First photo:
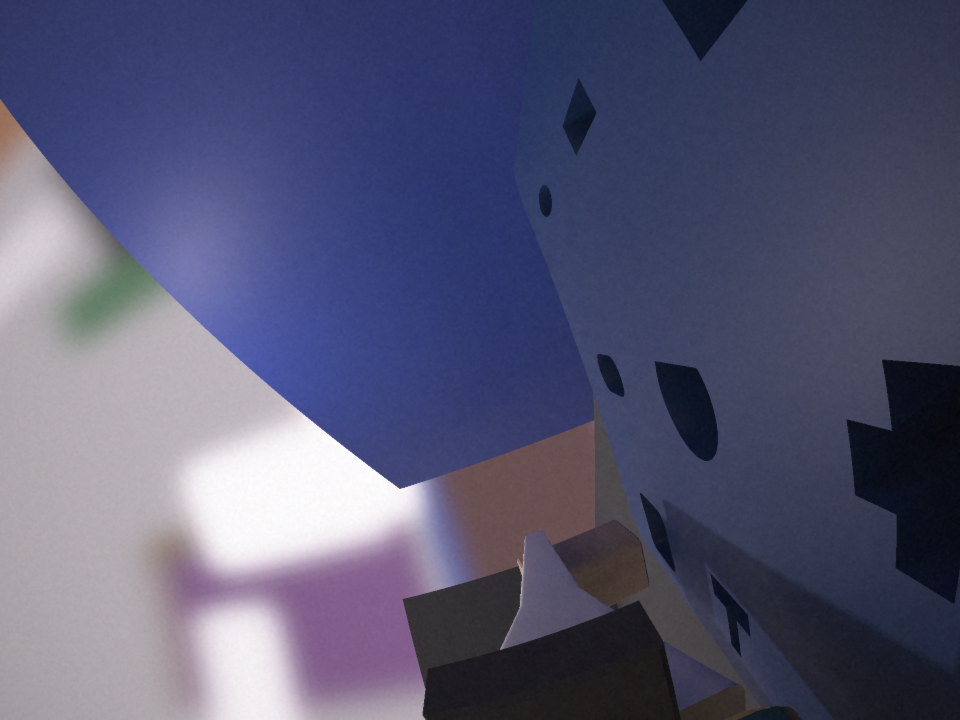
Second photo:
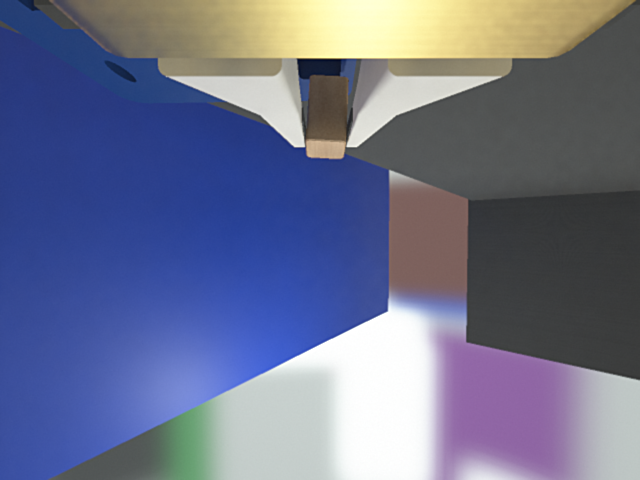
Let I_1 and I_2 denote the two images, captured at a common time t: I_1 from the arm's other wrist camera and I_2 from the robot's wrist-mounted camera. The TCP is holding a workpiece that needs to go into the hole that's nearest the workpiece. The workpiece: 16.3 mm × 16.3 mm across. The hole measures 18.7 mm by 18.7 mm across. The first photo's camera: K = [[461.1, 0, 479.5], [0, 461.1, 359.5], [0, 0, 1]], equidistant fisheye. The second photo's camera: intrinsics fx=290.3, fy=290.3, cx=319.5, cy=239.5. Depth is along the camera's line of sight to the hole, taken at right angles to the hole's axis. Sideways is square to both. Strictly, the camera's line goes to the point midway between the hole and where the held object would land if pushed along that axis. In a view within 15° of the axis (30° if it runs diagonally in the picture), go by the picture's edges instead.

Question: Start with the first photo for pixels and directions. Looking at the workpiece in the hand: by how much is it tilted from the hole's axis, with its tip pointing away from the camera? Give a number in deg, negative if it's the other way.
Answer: 10
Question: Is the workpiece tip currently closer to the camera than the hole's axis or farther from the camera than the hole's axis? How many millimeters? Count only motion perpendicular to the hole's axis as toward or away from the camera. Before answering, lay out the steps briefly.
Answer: The first photo: tip at [632, 552], hole at [657, 531]
The second photo: tip at [328, 88], hole at [319, 68]
Let g be the gap along the axis, d the offset away from the first photo's camera, and s the offset downward in the first photo
s ≈ 2.5 mm
In the first photo it looks 8.2 mm out along the axis: 0.98 g + 0.18 d = 8.2
In the second photo it looks 4.2 mm across the axis (right is positive): 0.54 d + 0.84 s = 4.2
Solving: g = 7.7 mm, d = 3.9 mm
=> farther, 3.9 mm
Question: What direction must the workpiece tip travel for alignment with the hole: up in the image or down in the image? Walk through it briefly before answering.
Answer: Tip at [632, 552], hole at [657, 531]
Gap along the axis ≈ 7.6 mm
Pushed straight in, it lands at [658, 541]
Its miss has a component of 9.4 px down in the image
Scale that way ≈ 3.68 px/mm
Offset = 9.4 / 3.68 = 2.6 mm
=> up
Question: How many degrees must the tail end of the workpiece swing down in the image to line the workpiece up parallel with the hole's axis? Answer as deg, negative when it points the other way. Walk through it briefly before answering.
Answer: Tip at [632, 552]
10 mm back along its center line: [598, 567]
If it were straight, that would be at [596, 566]
The difference has a component of 1.8 px down in the image
At about 3.69 px/mm, that's 1.8 / 3.69 = 0.5 mm
Its tail end leans asin(0.5 / 10) = 3° that way, so its tip points up in the image
=> -3
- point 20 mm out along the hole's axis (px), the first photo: [585, 560]
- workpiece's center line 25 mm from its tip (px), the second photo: [325, 142]
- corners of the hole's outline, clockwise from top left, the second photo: [294, 55], [341, 54], [340, 79], [299, 79]
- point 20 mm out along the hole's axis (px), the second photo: [319, 115]
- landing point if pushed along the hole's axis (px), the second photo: [328, 70]
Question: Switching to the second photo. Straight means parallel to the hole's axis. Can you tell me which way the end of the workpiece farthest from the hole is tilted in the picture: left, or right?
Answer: Left
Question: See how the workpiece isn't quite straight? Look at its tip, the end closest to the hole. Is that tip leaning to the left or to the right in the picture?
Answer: Right
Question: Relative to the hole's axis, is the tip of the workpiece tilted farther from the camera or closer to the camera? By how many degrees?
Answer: farther, 10 degrees
